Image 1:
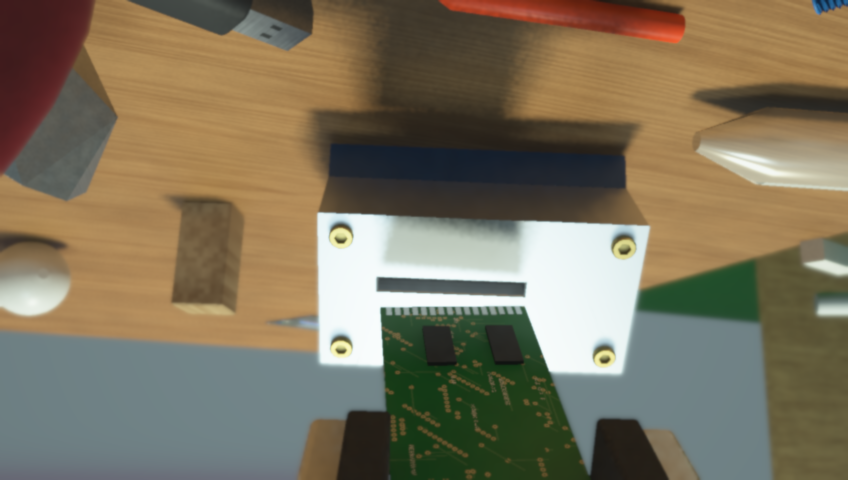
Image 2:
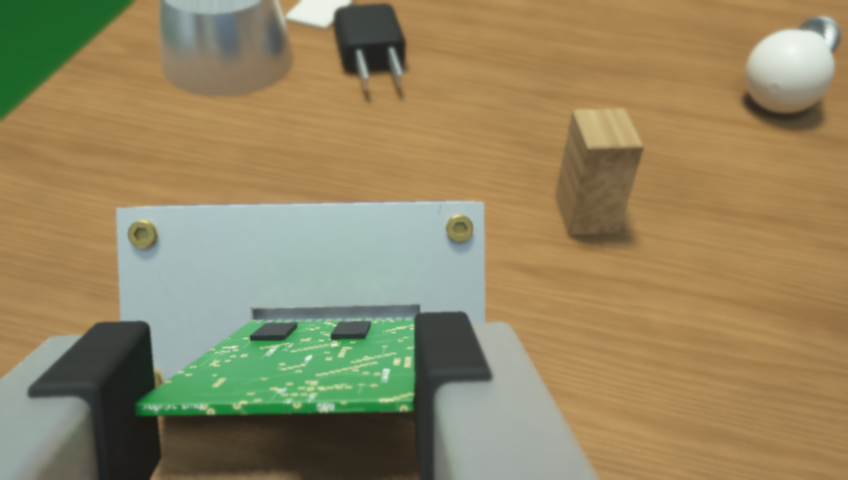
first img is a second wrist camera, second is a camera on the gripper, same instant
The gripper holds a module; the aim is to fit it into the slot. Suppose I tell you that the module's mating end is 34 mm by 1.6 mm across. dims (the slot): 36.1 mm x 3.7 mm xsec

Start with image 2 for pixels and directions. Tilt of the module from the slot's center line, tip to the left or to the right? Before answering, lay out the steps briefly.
Tip at (335, 322)
50 mm back along its center line: (292, 381)
If it were straight, that would be at (321, 381)
The difference has a component of 28.8 px to the left
At about 7.23 px/mm, that's 28.8 / 7.23 = 4.0 mm
Its back end leans asin(4.0 / 50) = 5° that way, so its tip points to the right
Final answer: right
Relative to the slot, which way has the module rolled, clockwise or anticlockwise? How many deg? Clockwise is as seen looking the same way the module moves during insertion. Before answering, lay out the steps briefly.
Across its tip, its midline runs from (251, 323) to (418, 320)
Matched to the slot, that would run from (251, 323) to (418, 321)
So it's rolled about 0°
Final answer: 0°
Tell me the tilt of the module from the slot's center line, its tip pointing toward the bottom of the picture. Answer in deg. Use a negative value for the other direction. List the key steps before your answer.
Tip at (335, 322)
50 mm back along its center line: (292, 381)
If it were straight, that would be at (321, 381)
The difference has a component of 0.5 px toward the top of the picture
At about 7.08 px/mm, that's 0.5 / 7.08 = 0.1 mm
Its back end leans asin(0.1 / 50) = 0° that way
Final answer: 0
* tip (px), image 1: (452, 308)
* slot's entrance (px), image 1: (451, 286)
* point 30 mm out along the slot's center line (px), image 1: (456, 358)
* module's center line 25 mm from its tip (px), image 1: (466, 372)
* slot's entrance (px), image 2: (337, 315)
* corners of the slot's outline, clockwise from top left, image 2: (252, 309), (420, 304), (420, 321), (252, 326)
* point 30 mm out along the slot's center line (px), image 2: (331, 341)
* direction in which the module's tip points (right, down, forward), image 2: [0.00, -0.06, 1.00]
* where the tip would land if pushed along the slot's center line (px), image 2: (337, 314)
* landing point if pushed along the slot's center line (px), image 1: (451, 287)
